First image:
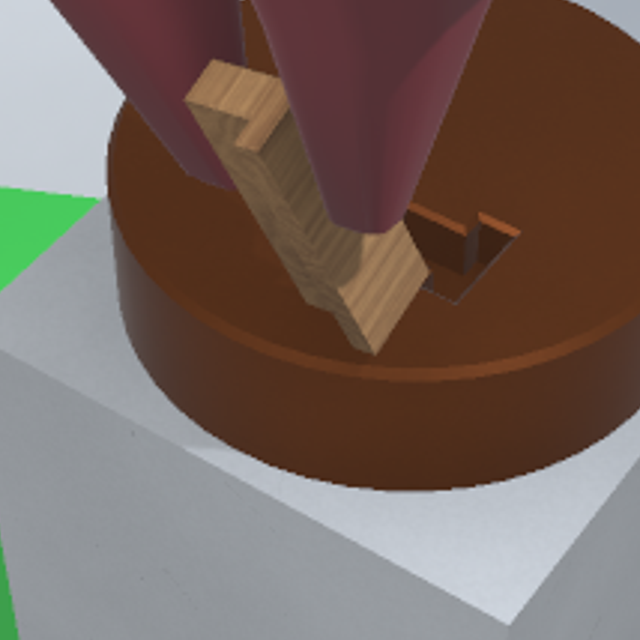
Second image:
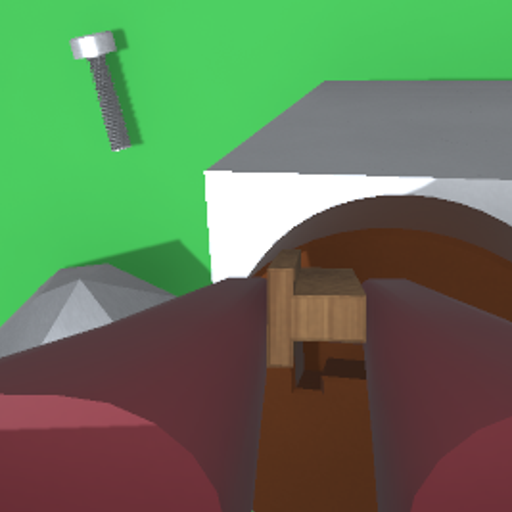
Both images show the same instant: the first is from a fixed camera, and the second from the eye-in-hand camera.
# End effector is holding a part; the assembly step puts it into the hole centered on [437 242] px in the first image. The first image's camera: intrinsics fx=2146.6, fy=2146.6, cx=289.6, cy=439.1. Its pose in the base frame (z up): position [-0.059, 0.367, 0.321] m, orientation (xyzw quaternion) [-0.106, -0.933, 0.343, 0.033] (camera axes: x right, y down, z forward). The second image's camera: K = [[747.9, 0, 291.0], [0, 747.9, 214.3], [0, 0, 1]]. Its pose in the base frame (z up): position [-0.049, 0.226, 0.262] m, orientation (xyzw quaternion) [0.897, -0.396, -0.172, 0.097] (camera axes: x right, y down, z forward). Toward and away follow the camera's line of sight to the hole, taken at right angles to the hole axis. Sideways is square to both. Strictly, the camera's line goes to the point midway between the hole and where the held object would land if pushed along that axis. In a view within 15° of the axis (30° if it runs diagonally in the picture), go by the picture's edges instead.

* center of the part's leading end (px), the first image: [361, 300]
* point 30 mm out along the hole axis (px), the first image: [448, 35]
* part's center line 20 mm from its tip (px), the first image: [298, 190]
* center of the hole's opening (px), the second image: [329, 361]
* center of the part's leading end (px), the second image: [316, 283]
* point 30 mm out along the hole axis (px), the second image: [289, 468]
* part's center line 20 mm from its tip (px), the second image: [316, 300]
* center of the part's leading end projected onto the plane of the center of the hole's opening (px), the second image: [323, 271]
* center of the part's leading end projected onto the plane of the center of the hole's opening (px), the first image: [360, 334]
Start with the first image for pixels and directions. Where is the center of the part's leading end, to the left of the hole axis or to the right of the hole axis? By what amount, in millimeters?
8 mm left
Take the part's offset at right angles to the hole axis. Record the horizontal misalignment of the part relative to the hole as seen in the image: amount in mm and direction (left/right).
8 mm left
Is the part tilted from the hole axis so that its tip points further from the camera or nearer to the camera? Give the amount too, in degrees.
9° further
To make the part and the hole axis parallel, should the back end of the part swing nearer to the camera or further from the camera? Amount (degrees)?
9° further
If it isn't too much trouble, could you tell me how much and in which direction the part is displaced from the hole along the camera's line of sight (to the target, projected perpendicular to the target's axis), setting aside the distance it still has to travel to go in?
15 mm toward the camera
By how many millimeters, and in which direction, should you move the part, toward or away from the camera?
15 mm away from the camera
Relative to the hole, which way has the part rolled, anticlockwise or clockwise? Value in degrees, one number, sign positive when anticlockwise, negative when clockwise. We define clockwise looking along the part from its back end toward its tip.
0
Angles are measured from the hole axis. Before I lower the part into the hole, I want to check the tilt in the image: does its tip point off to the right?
Yes
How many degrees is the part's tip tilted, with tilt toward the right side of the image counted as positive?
19°
